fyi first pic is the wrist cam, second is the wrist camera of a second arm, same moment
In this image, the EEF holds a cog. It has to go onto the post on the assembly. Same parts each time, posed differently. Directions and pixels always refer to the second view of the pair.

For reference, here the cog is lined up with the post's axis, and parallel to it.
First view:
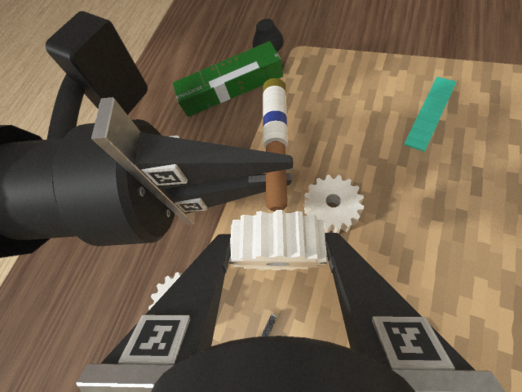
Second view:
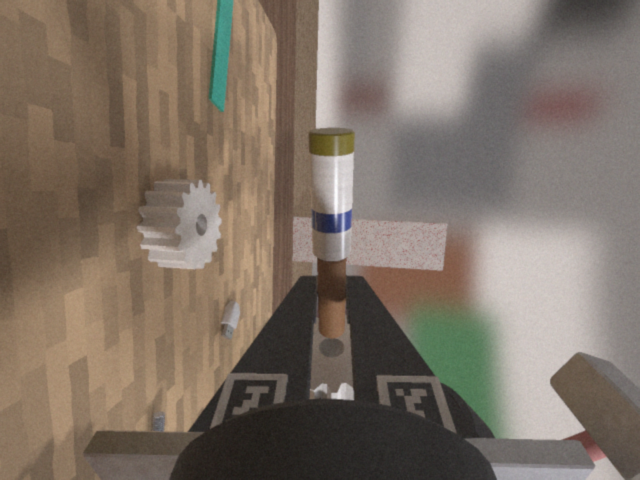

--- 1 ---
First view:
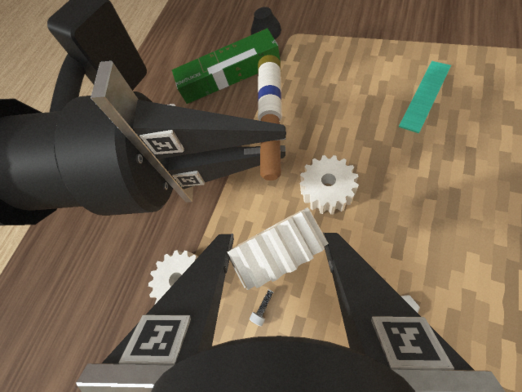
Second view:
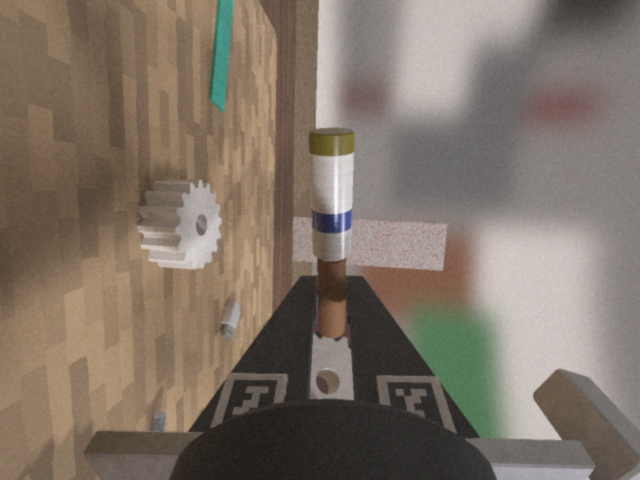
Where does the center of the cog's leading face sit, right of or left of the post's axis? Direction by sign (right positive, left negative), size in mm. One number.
-1.9
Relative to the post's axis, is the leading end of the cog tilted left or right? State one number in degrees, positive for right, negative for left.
16
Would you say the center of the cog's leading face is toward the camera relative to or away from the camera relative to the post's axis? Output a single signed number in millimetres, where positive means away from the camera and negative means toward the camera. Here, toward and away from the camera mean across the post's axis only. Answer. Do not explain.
-2.1
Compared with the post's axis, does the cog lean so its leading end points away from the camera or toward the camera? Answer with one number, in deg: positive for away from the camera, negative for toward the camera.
-29
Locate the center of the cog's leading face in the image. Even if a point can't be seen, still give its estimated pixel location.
[327, 381]
